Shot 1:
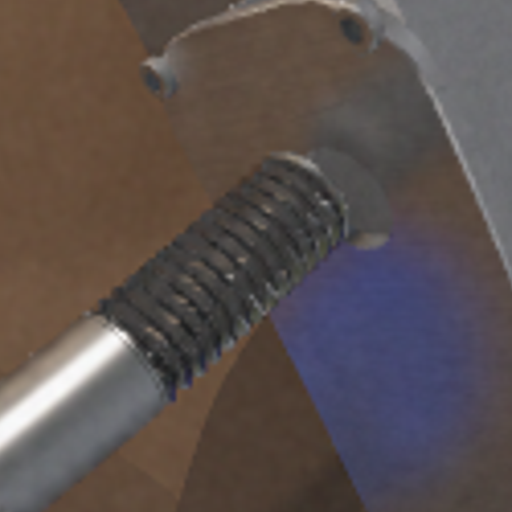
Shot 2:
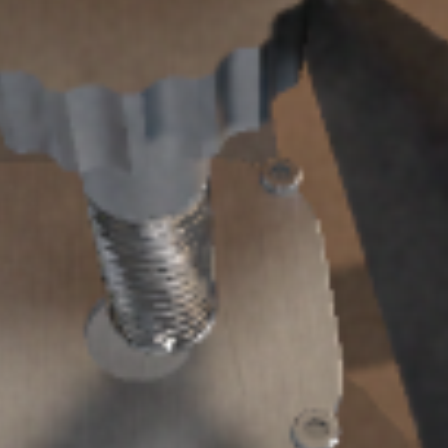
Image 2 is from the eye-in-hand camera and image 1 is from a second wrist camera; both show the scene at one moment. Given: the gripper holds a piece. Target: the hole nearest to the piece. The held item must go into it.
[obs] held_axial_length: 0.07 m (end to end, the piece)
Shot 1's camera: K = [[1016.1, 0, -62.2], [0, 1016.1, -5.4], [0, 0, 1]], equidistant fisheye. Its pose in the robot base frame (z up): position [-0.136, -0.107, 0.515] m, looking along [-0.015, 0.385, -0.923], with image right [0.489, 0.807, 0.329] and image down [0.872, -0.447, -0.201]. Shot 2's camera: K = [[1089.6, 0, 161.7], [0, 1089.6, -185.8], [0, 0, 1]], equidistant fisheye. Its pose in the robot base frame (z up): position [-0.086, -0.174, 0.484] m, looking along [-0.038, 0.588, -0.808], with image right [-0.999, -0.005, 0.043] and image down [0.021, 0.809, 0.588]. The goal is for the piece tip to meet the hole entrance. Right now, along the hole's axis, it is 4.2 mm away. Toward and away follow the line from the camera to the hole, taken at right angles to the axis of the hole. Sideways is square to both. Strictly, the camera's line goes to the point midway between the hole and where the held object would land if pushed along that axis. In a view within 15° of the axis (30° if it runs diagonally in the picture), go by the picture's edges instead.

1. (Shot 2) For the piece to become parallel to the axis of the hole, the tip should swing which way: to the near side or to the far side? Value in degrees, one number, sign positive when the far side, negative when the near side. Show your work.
If it were straight, the piece would be seen about 28° from end-on
It's seen about 31° from end-on
Its back end leans 31 - 28 = 3° to the far side, so its tip points to the near side
So: 3
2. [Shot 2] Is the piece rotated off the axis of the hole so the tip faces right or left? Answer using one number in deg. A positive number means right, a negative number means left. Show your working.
Tip at (163, 310)
50 mm back along its center line: (135, 85)
If it were straight, that would be at (165, 99)
The difference has a component of 30.6 px left
At about 9.03 px/mm, that's 30.6 / 9.03 = 3.4 mm
Its back end leans asin(3.4 / 50) = 4° that way, so its tip points right
So: 4
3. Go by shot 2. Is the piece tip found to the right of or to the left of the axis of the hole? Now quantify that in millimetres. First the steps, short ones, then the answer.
Tip at (163, 310), hole at (139, 332)
Gap along the axis ≈ 4.2 mm
Pushed straight in, it lands at (162, 323)
Its miss has a component of 23.3 px right
Scale that way ≈ 6.79 px/mm
Offset = 23.3 / 6.79 = 3.4 mm
So: 3.4 mm right
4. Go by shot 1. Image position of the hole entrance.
(344, 199)
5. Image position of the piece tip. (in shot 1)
(308, 195)
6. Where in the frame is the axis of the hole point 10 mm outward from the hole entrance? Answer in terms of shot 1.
(297, 241)
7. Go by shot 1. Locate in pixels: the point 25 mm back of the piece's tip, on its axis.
(178, 314)
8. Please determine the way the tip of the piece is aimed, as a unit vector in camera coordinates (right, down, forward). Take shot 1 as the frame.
[0.79, -0.51, 0.34]
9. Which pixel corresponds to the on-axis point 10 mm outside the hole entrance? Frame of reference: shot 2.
(138, 300)
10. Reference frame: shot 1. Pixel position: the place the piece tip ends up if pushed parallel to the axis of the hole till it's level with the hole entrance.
(327, 178)
